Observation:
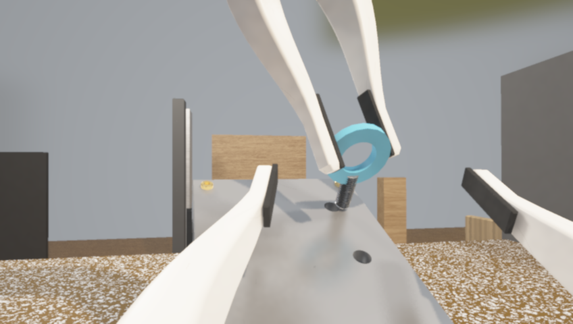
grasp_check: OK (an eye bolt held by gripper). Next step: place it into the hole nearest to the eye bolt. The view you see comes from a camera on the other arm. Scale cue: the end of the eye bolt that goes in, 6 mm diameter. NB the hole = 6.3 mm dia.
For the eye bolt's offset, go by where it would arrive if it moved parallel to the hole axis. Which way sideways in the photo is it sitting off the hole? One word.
right
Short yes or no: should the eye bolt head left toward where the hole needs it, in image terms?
Yes
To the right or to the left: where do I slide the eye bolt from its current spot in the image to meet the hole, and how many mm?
To the left, 3.5 mm
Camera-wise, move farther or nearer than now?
Nearer
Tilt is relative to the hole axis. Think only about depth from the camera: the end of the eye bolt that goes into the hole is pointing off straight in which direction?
Away from the camera
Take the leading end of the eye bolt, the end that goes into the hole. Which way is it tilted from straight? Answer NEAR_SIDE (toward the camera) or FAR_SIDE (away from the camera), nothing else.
FAR_SIDE
